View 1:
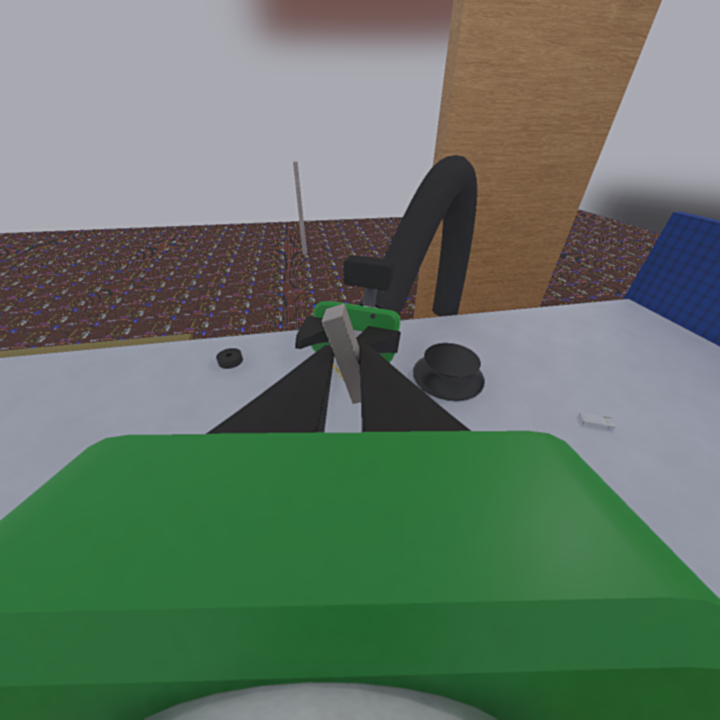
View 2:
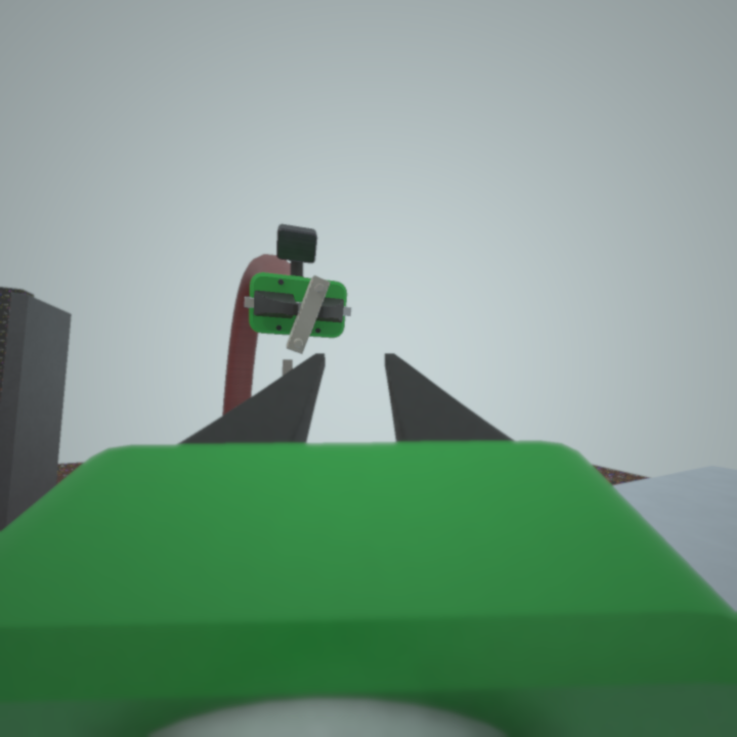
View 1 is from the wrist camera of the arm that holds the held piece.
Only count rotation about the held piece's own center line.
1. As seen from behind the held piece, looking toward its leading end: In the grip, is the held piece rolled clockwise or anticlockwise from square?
Anticlockwise

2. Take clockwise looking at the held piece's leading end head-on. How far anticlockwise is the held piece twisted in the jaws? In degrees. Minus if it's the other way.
-17

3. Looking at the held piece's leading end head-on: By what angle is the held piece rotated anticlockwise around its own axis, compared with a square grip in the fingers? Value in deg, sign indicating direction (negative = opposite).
-17

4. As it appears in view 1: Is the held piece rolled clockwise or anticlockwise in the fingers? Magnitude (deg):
Anticlockwise, 17°
